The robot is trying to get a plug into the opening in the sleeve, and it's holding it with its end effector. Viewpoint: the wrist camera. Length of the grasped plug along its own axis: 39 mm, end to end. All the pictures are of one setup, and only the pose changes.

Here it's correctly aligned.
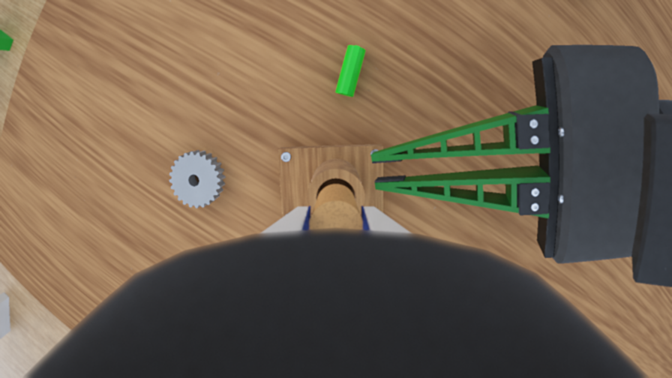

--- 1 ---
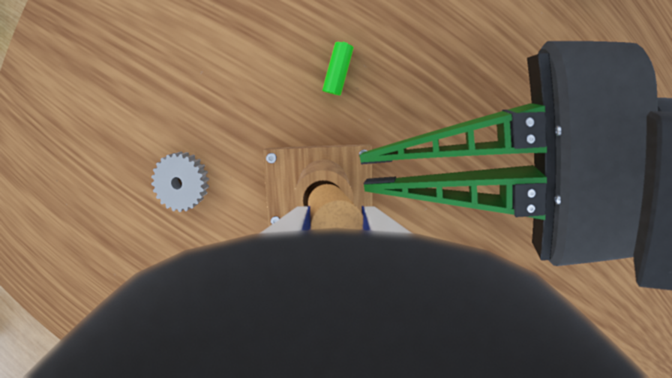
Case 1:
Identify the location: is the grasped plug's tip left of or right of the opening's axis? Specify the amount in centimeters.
right, 0.19 cm
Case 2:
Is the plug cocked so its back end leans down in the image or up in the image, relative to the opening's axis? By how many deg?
up, 0.2°
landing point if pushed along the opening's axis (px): (327, 201)
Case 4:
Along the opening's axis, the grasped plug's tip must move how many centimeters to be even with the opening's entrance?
Can't tell exactly when looking along the axis: about 0.00 to 1.30 cm. A look from the side would help.

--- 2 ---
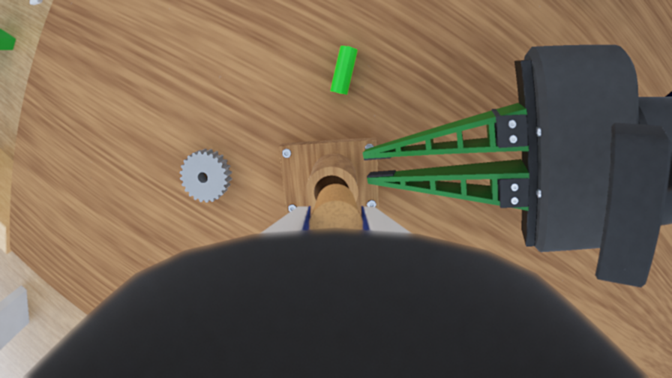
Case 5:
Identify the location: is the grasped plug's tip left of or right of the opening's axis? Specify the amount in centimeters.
right, 0.29 cm
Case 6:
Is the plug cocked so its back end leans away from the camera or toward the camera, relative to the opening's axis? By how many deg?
toward, 4.4°
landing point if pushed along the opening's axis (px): (337, 186)
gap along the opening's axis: 2.89 cm

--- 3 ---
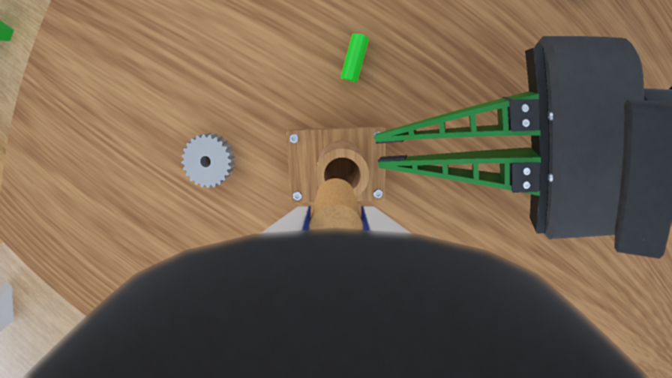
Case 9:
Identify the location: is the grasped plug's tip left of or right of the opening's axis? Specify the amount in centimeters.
left, 0.39 cm
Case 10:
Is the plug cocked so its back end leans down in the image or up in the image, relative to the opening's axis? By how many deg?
down, 4.0°
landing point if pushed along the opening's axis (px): (335, 183)
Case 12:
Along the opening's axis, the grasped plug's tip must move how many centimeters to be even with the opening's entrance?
Can't tell exactly when looking along the axis: about 1.80 to 3.90 cm. A look from the side would help.

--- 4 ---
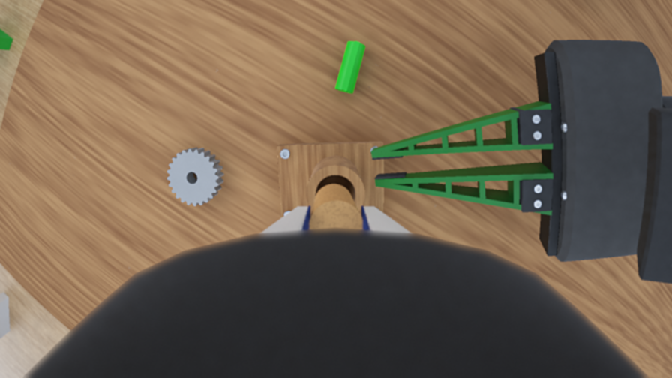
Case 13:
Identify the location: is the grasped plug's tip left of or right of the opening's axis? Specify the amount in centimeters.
left, 0.10 cm
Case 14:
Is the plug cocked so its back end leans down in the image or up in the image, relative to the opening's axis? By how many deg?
up, 0.1°
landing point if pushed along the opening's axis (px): (333, 198)
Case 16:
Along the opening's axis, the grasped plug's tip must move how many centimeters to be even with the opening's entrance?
Can't tell exactly when looking along the axis: about 0.00 to 1.80 cm. A look from the side would help.

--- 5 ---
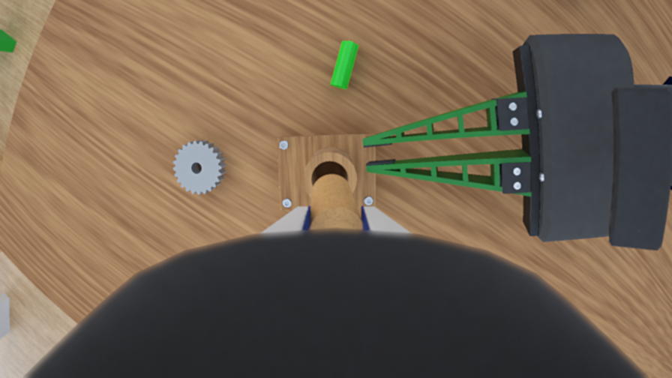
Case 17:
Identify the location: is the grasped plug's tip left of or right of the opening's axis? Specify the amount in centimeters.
right, 0.14 cm
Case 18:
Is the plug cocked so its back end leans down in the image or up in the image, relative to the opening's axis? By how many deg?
down, 12.7°
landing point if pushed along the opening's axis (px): (332, 182)
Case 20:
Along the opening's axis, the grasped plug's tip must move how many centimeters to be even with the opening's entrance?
Can't tell exactly when looking along the axis: about 1.60 to 3.70 cm. A look from the side would help.

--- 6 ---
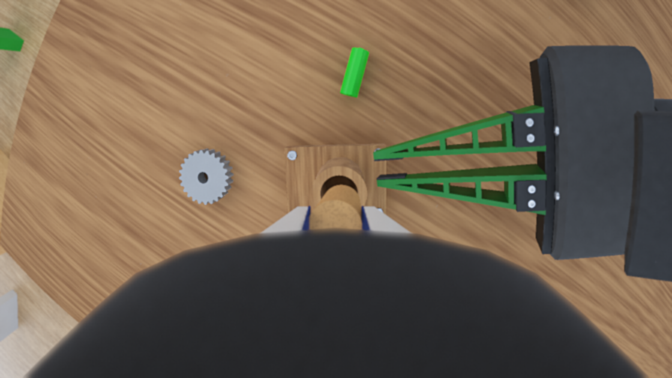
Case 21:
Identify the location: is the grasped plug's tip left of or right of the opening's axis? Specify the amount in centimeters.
right, 0.16 cm
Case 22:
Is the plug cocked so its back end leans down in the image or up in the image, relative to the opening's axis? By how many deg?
up, 0.7°
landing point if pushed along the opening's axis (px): (341, 195)
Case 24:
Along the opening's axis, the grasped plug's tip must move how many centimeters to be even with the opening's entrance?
Can't tell exactly when looking along the axis: about 0.90 to 2.90 cm. A look from the side would help.
